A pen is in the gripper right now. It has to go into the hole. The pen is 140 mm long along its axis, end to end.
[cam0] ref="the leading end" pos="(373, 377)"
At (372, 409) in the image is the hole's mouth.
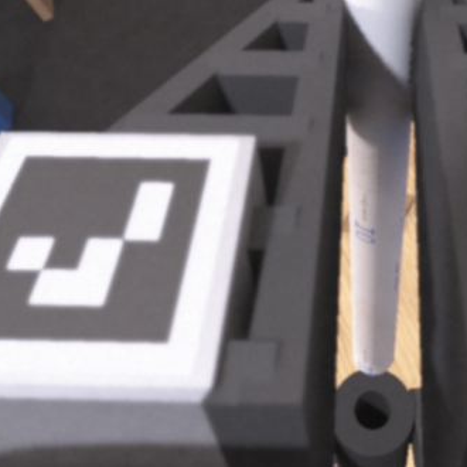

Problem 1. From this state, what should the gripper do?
Move the pen 1 mm to the far side. Then guide it straight in.
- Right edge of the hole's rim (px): (391, 410)
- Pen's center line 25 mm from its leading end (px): (374, 327)
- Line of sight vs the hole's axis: 19 degrees
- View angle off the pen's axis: 21 degrees
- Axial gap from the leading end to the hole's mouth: 23 mm
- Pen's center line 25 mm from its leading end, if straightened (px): (374, 325)
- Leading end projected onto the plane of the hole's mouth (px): (372, 416)
